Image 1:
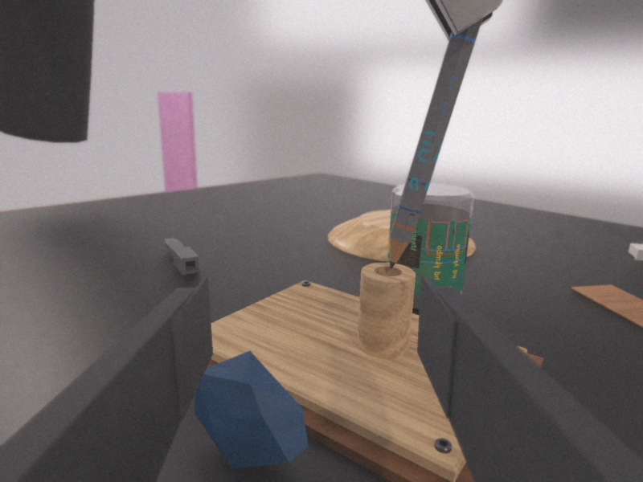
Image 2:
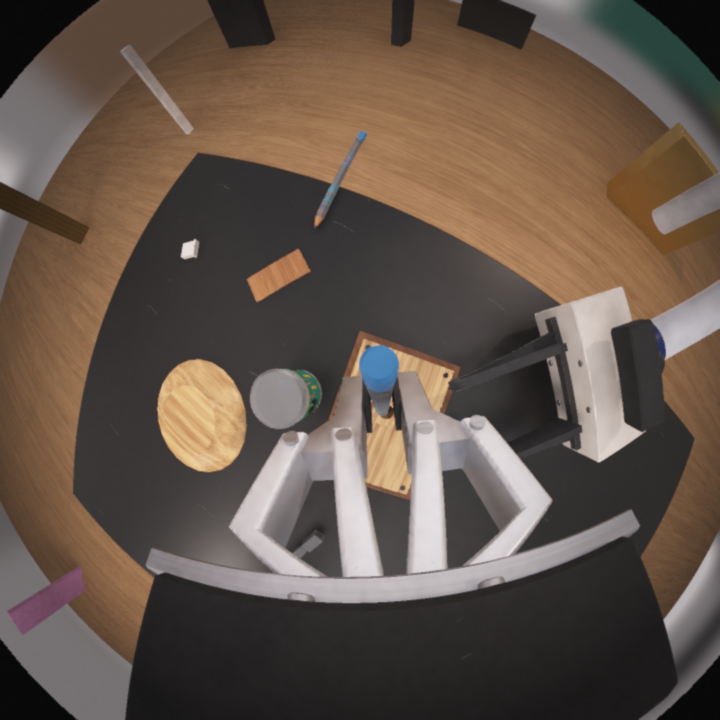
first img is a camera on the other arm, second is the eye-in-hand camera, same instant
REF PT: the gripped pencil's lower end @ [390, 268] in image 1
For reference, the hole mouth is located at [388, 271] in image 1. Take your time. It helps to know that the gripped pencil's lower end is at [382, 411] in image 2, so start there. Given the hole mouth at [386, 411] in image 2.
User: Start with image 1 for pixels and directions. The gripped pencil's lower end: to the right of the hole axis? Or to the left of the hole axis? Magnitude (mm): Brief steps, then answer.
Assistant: Leading end at [390, 268], hole at [388, 271]
Gap along the axis ≈ 0.2 mm
Pushed straight in, it lands at [390, 268]
Its miss has a component of 2.3 px to the right
Scale that way ≈ 2.81 px/mm
Offset = 2.3 / 2.81 = 0.8 mm
Answer: Right, 0.8 mm
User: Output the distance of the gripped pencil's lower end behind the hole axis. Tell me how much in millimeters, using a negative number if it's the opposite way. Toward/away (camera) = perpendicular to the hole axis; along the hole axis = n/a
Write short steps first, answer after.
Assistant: Leading end at [390, 268], hole at [388, 271]
Gap along the axis ≈ 0.2 mm
Pushed straight in, it lands at [390, 268]
Its miss has a component of 2.5 px away from the viewer
Scale that way ≈ 0.96 px/mm
Offset = 2.5 / 0.96 = 2.6 mm
Answer: +2.6
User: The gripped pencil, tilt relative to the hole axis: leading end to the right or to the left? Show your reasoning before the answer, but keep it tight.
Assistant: Leading end at [390, 268]
50 mm back along its center line: [433, 131]
If it were straight, that would be at [401, 126]
The difference has a component of 32.7 px to the right
At about 3.09 px/mm, that's 32.7 / 3.09 = 10.6 mm
Its tail end leans asin(10.6 / 50) = 12° that way, so its leading end points to the left
Answer: Left
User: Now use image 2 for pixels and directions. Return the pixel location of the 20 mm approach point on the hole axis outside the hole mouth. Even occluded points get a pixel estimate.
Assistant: [387, 416]
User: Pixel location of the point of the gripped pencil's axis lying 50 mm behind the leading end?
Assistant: [381, 403]
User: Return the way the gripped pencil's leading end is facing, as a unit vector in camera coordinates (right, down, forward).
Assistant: [0.06, 0.22, 0.97]
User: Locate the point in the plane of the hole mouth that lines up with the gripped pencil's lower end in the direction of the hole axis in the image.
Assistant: [382, 411]
